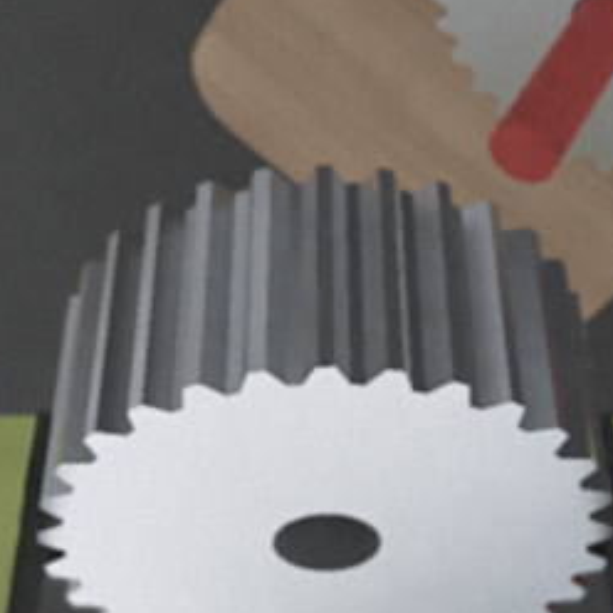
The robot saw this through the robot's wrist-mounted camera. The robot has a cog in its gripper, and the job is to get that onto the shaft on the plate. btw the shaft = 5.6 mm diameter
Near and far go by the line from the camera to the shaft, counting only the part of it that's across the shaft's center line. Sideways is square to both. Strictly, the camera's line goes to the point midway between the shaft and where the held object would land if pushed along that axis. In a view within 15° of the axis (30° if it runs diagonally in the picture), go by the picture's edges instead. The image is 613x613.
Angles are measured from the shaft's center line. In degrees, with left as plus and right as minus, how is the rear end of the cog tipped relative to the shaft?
-28.1°
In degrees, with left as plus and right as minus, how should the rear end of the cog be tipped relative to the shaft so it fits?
+28.1°
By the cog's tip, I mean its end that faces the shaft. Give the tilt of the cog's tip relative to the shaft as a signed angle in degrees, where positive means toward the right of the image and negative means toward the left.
-28.1°
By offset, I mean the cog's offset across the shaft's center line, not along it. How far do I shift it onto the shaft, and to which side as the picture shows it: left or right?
4.0 mm to the right
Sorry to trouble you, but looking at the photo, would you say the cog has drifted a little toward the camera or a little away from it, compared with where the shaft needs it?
toward
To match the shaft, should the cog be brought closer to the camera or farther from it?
Farther
